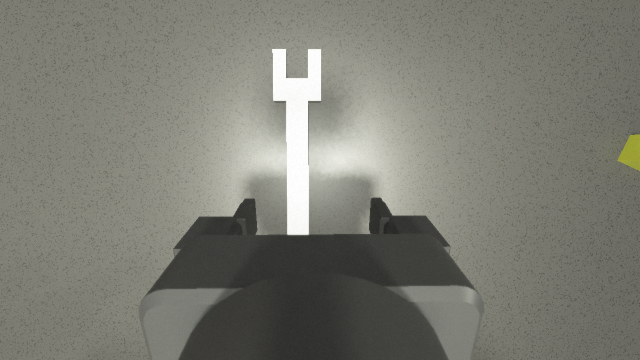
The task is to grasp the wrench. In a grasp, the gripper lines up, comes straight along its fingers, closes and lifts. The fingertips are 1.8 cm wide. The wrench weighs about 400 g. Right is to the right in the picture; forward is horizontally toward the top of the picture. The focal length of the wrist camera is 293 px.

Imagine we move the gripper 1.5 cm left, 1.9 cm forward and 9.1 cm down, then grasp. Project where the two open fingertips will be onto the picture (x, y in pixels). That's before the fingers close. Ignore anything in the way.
(259, 173) and (333, 173)

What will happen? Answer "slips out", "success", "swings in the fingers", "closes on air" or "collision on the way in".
success
